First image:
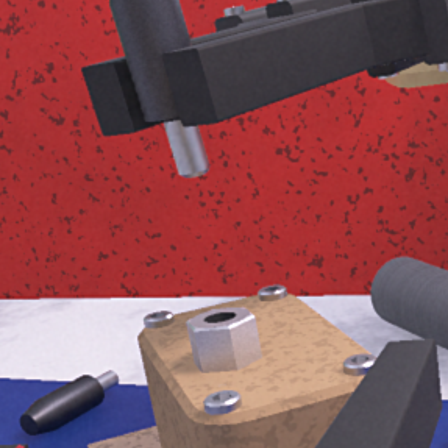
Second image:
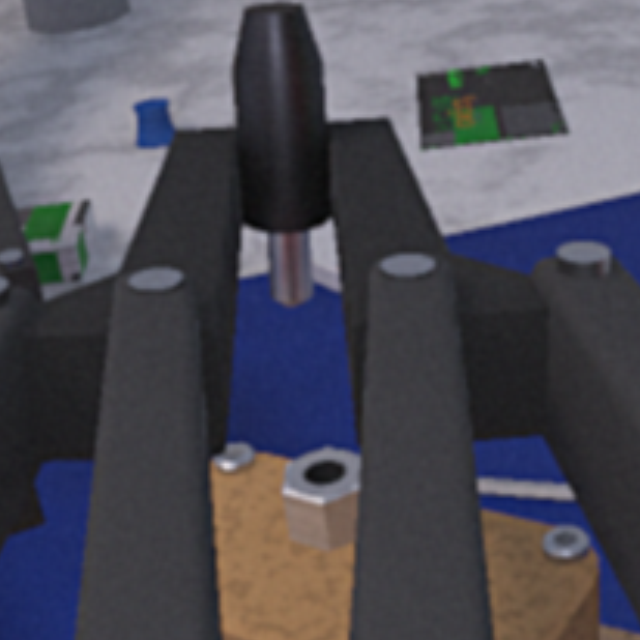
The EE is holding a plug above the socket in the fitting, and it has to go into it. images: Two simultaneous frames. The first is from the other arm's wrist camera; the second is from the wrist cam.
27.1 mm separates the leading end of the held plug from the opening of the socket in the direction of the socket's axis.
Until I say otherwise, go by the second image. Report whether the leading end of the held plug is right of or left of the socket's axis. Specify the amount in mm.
left, 1 mm
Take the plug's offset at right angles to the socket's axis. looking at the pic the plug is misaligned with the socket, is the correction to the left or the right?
to the right
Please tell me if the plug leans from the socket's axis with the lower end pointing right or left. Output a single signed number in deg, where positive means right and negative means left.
-5
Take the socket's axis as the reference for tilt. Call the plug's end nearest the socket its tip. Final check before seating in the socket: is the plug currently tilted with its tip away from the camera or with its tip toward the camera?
It is tilted with its tip 3° toward the camera.
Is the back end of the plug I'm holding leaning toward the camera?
No.
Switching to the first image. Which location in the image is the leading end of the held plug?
(196,174)
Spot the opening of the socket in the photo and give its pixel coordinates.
(220,317)
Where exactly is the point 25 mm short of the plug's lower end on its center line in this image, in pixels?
(153,31)
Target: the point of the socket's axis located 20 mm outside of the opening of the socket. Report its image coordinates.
(200,213)
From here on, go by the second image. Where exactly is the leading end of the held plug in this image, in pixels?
(292,299)
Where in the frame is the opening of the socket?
(324,472)
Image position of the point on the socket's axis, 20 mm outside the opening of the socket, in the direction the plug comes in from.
(306,346)
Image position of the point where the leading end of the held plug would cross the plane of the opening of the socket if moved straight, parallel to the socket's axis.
(319,473)
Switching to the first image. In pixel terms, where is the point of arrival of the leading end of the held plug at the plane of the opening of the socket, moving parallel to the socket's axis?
(223,317)
